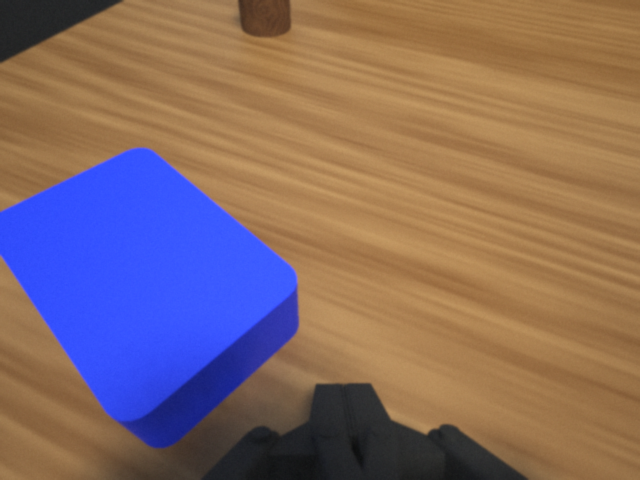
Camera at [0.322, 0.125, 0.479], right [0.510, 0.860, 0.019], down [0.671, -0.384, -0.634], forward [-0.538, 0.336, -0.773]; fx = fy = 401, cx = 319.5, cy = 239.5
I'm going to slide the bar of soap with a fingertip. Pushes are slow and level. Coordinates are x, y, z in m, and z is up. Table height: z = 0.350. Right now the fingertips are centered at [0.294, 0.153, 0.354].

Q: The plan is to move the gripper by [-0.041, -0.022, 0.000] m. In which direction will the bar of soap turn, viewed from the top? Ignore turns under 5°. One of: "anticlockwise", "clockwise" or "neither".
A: neither

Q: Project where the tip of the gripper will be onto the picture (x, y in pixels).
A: [221, 327]

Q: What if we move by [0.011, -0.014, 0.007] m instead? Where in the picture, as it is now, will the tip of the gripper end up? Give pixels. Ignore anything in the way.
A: [324, 459]

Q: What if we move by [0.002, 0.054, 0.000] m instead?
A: [478, 326]

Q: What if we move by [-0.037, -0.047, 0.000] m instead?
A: [153, 373]
